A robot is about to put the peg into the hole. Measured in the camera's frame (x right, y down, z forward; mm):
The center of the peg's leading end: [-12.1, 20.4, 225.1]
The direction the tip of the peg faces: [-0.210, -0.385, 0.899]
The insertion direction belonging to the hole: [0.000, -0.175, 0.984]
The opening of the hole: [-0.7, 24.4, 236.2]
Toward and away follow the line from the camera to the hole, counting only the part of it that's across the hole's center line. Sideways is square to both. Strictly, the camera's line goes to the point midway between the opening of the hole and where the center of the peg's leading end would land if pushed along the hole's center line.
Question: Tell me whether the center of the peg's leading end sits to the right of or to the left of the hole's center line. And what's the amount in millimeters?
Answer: Left, 12 mm
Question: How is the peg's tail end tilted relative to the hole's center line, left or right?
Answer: Right
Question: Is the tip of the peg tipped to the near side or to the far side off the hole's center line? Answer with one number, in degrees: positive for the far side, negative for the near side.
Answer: -12
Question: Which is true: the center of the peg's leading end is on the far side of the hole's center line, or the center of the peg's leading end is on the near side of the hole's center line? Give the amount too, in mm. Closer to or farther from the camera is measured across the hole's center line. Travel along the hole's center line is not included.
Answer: Near side, 5 mm
